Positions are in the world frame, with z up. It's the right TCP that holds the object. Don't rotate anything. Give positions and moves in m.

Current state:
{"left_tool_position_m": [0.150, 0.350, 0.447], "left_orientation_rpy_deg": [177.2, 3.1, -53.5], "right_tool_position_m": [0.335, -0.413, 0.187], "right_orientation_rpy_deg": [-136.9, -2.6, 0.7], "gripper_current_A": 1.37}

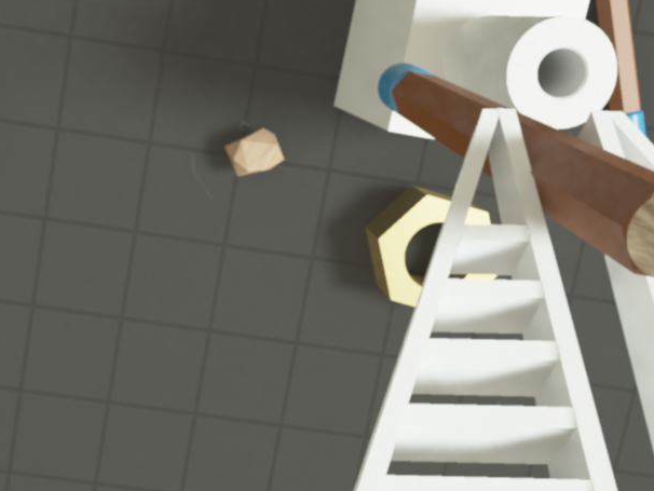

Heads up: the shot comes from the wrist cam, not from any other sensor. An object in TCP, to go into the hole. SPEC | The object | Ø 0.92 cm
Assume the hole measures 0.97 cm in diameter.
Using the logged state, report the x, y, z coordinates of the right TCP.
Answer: [0.335, -0.413, 0.187]
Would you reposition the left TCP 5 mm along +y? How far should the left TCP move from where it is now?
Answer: [0.000, 0.005, 0.000]
